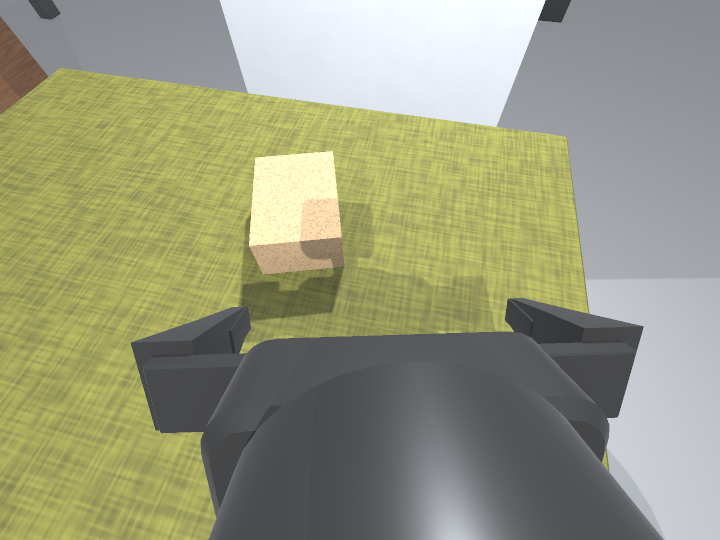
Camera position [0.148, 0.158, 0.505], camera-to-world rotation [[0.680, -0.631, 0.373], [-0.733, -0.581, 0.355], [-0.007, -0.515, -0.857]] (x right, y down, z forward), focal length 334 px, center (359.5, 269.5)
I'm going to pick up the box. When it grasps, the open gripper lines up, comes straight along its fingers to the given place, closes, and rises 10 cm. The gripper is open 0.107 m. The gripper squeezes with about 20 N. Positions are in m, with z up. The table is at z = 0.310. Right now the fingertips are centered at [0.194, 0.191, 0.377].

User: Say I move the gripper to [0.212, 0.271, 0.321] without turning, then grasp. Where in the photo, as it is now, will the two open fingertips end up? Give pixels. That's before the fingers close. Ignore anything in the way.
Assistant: [221, 255] and [382, 251]

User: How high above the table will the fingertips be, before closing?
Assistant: 0.011 m

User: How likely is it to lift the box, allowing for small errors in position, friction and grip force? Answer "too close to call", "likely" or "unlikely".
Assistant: likely
